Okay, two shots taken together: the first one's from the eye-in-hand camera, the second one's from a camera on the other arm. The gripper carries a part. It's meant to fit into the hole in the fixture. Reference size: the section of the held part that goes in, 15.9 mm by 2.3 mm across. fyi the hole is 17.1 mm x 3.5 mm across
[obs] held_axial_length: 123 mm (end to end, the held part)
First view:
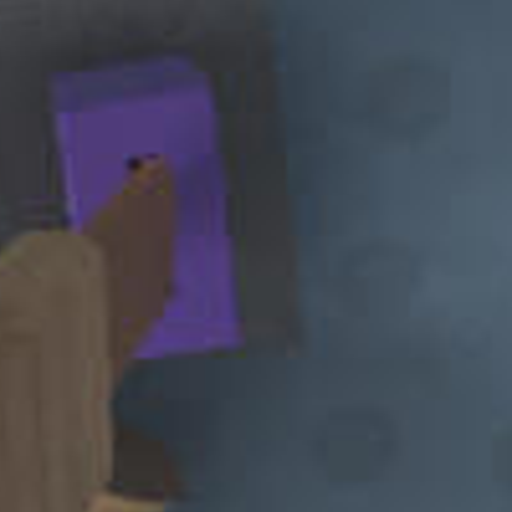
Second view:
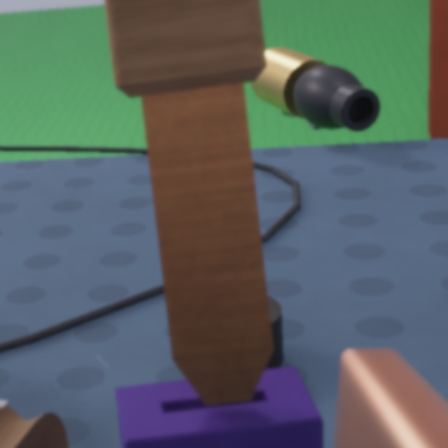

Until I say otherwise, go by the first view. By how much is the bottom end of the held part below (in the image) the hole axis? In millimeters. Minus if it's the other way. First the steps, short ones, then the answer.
Tip at [171, 211], hole at [151, 229]
Gap along the axis ≈ 1.0 mm
Pushed straight in, it lands at [170, 210]
Its miss has a component of 19.6 px up in the image
Scale that way ≈ 8.53 px/mm
Offset = 19.6 / 8.53 = 2.3 mm
Final answer: -2.3
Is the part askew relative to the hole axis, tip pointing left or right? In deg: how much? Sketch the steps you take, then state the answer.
Tip at [171, 211]
50 mm back along its center line: [64, 356]
If it were straight, that would be at [233, 333]
The difference has a component of 164.5 px left
At about 12.04 px/mm, that's 164.5 / 12.04 = 13.7 mm
Its back end leans asin(13.7 / 50) = 16° that way, so its tip points right
Final answer: 16° right
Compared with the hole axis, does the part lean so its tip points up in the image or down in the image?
Up
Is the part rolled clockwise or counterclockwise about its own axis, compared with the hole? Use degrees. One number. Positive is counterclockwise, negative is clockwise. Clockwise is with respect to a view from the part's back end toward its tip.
-6
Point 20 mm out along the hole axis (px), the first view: [169, 270]
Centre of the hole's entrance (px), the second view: [214, 401]
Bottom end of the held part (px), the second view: [228, 402]
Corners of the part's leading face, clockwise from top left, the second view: [205, 403], [250, 399], [250, 401], [205, 405]
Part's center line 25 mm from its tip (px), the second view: [210, 247]
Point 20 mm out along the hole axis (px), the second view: [206, 289]
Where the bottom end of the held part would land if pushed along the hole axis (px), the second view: [228, 407]
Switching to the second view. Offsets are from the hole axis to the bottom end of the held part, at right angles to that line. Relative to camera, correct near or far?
Far
